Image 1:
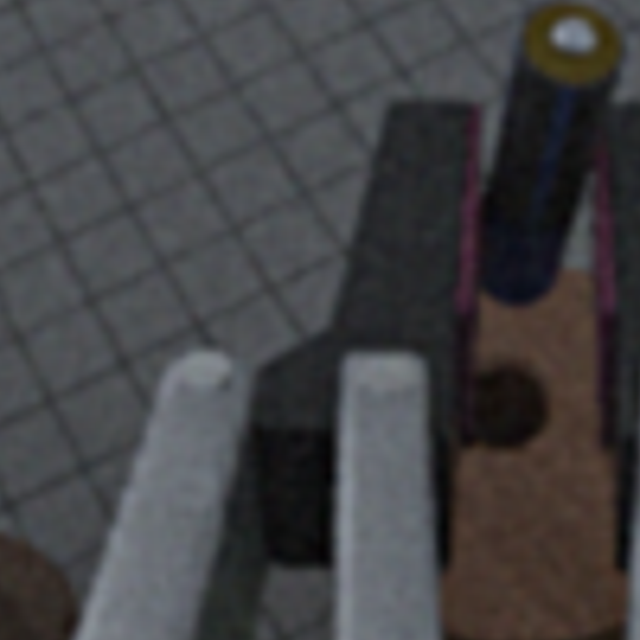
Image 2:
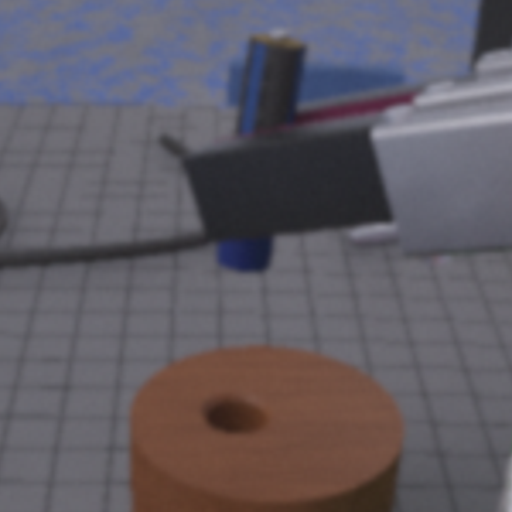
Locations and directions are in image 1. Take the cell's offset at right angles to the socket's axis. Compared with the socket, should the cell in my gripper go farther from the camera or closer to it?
It should go closer to the camera.

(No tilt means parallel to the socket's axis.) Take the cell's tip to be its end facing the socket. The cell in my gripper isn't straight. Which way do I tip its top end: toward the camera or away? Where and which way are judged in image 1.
Away from the camera.

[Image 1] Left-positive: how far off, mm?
-2 mm

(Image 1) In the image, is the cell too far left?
No

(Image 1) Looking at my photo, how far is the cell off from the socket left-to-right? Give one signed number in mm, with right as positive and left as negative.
+2 mm

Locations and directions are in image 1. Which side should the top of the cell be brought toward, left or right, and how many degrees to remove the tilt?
Left, 8°

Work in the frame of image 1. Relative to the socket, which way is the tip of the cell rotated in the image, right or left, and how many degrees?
Left, 8 degrees

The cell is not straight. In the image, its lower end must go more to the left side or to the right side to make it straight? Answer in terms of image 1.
right
